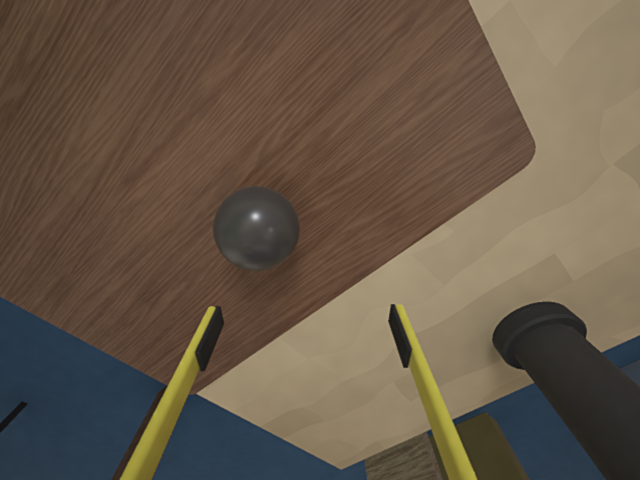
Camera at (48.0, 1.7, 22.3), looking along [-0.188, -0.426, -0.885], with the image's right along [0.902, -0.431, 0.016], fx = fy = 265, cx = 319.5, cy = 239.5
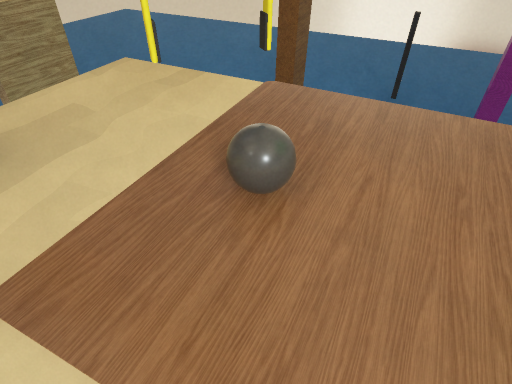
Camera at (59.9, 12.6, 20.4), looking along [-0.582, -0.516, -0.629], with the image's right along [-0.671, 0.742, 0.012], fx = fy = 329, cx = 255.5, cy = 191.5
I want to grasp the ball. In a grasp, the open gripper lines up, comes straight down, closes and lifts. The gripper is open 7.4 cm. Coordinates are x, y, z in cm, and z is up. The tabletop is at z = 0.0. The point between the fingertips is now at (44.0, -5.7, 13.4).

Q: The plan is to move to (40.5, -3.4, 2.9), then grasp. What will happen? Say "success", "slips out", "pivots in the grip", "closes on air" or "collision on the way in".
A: success

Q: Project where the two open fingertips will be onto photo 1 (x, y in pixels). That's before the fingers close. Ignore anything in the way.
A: (210, 214) and (304, 213)
